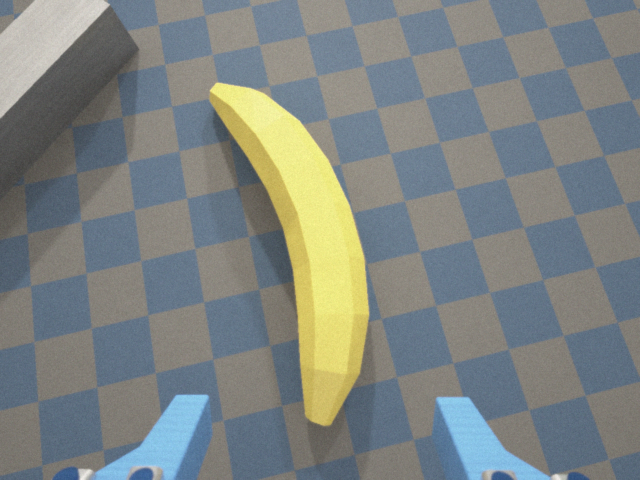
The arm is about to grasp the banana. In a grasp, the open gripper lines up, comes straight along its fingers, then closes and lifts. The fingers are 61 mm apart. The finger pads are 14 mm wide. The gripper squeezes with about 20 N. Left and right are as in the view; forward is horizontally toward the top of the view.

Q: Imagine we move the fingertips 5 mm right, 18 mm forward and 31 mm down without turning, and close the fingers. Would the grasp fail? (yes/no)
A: no
